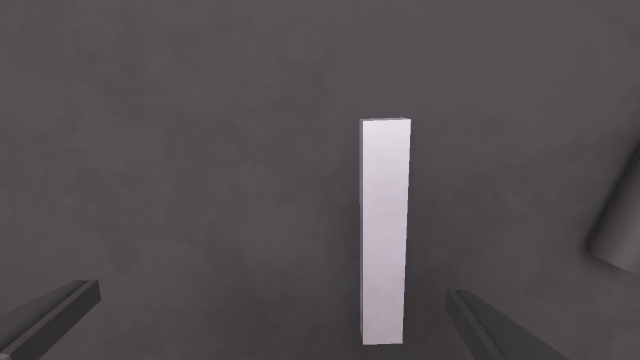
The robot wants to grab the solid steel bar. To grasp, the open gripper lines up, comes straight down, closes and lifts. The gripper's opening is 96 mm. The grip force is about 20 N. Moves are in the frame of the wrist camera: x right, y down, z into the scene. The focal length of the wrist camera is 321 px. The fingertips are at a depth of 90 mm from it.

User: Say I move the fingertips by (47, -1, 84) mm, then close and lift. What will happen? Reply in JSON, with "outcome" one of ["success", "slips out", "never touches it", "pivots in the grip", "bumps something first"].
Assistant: {"outcome": "success"}

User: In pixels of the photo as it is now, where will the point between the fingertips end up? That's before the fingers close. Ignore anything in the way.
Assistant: (384, 237)

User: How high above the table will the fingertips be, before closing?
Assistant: 7 mm
